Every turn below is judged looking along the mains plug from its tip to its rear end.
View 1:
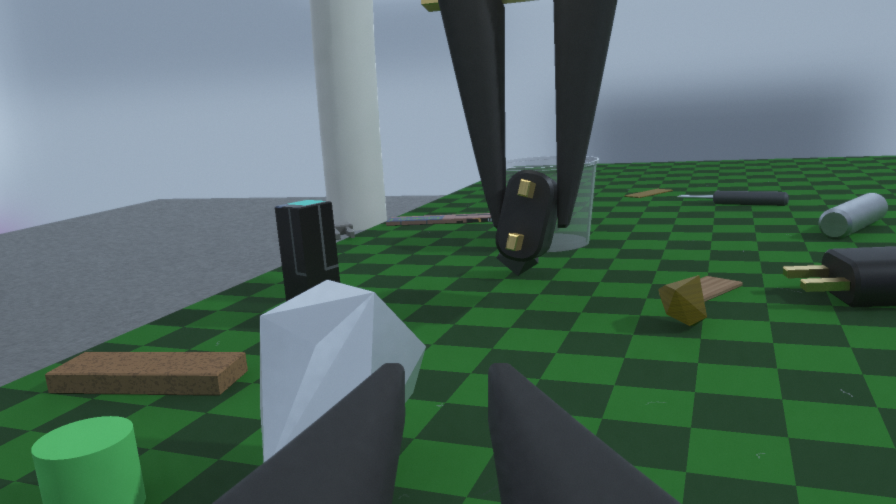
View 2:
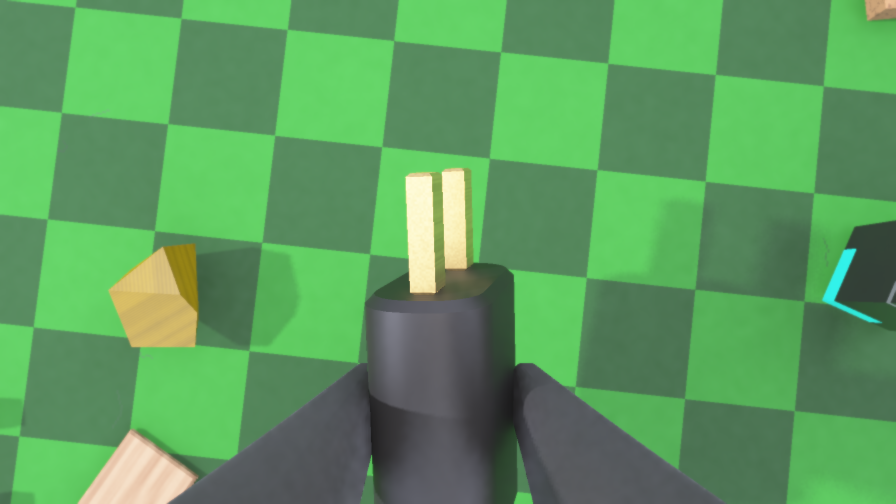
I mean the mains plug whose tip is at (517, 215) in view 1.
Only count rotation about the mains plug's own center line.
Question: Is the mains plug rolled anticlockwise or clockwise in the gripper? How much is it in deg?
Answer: 14° clockwise
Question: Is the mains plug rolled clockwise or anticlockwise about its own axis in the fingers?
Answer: clockwise
